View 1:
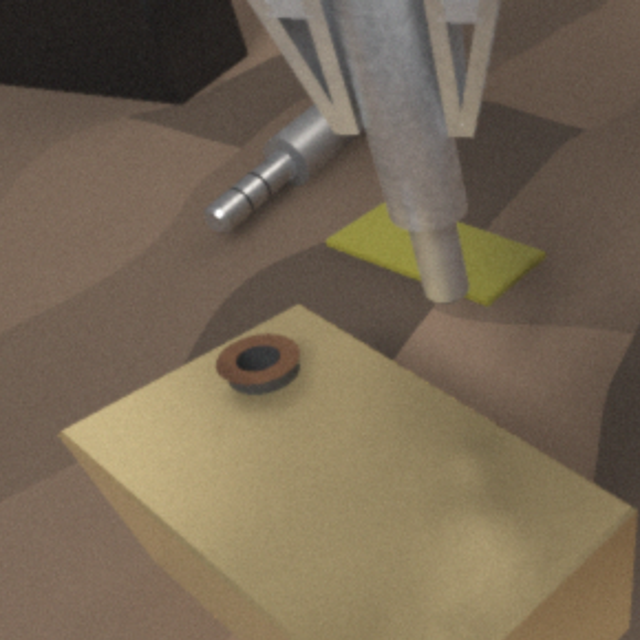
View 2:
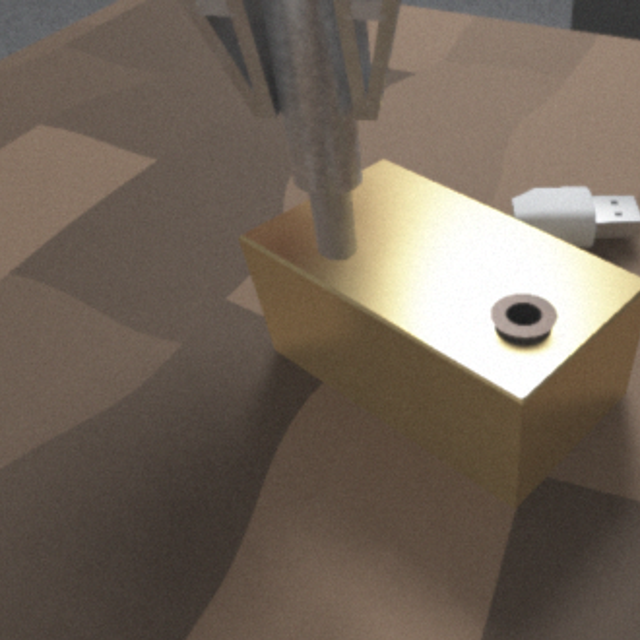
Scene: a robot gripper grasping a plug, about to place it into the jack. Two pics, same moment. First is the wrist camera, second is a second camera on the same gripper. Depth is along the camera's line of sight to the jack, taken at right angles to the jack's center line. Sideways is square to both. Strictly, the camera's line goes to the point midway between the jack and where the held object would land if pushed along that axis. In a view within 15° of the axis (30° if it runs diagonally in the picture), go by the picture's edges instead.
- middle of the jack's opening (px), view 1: (258, 358)
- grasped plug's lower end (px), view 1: (448, 295)
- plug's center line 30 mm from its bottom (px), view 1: (382, 12)
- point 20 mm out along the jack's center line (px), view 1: (196, 214)
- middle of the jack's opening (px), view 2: (523, 314)
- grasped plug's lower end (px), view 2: (338, 253)
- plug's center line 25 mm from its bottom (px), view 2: (311, 56)
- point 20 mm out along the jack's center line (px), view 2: (531, 192)
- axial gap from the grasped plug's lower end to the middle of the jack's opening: 10 mm
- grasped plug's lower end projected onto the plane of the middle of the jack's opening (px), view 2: (349, 311)
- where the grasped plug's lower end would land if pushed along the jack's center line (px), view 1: (459, 361)

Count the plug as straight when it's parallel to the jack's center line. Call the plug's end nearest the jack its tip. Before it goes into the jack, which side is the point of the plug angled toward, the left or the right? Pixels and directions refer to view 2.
It's angled toward the left.

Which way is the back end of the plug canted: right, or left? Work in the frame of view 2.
It's canted right.

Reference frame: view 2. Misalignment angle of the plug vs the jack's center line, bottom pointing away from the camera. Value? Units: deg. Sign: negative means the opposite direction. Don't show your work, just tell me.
-1

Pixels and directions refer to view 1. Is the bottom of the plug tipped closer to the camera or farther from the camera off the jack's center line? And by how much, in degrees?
0°
